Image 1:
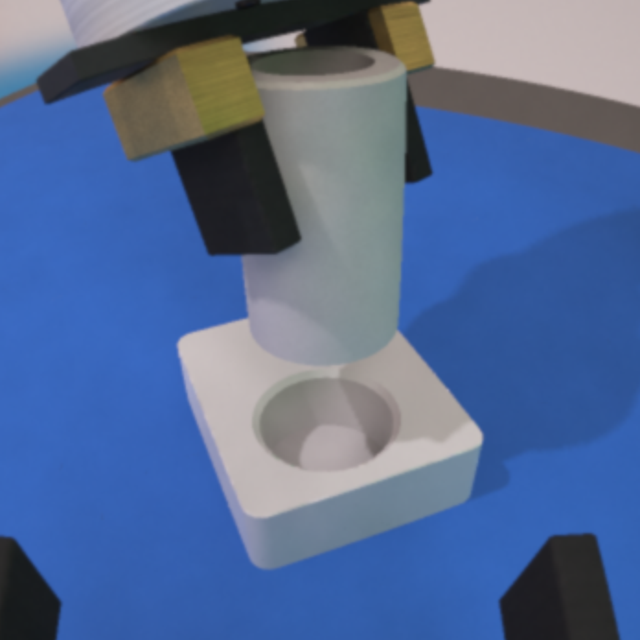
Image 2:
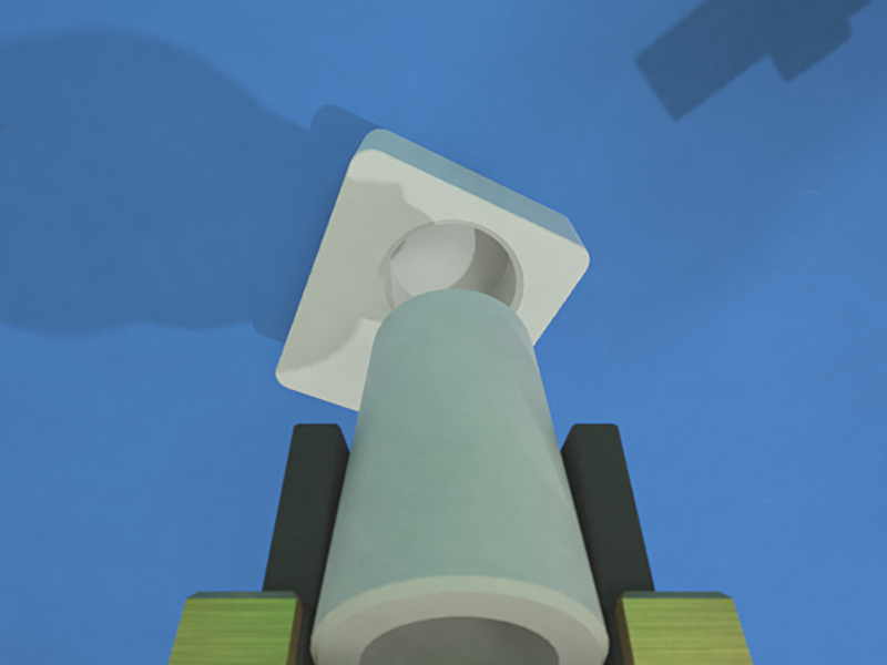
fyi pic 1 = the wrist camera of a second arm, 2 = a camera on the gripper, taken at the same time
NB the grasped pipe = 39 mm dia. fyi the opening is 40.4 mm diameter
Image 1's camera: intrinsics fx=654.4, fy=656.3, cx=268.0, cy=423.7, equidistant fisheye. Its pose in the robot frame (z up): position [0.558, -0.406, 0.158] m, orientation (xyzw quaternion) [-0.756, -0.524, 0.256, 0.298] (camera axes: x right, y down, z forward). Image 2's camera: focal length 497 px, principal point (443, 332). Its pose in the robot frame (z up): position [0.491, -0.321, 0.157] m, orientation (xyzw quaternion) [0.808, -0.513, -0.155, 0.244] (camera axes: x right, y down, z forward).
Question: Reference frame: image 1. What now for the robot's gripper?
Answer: It's lined up and straight, so slide it straight in.
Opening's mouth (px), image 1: (326, 416)
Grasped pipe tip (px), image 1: (323, 319)
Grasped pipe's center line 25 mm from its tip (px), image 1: (320, 234)
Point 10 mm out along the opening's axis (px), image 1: (325, 390)
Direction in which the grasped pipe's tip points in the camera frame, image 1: [0.08, 0.72, 0.69]
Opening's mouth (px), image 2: (450, 289)
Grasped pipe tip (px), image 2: (452, 359)
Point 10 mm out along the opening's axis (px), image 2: (450, 306)
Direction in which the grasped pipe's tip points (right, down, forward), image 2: [0.00, -0.56, 0.83]
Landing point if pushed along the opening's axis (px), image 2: (450, 289)
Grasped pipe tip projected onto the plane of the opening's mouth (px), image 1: (326, 416)

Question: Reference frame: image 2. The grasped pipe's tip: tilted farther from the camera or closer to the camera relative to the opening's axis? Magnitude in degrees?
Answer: 0°
